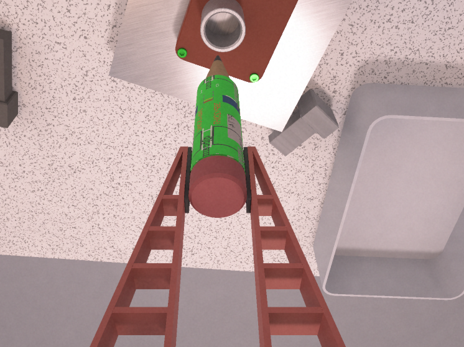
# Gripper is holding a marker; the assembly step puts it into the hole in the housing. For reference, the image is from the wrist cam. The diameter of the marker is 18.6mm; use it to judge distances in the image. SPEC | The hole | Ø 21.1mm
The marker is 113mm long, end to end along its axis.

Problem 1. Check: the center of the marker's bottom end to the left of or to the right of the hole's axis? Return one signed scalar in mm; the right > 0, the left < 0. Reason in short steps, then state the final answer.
Leading end at x=217, y=57, hole at x=222, y=30
Gap along the axis ≈ 39.4 mm
Pushed straight in, it lands at x=217, y=30
Its miss has a component of 5.2 px to the left
Scale that way ≈ 1.69 px/mm
Offset = 5.2 / 1.69 = 3.1 mm
Answer: -3.1
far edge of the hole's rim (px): x=223, y=47
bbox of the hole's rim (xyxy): [205, 13, 240, 47]
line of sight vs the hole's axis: 20°
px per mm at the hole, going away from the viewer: 1.6
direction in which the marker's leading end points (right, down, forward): [0.00, -0.57, 0.82]
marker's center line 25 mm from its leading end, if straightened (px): x=217, y=77
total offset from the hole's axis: 3.1 mm
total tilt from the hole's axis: 0°
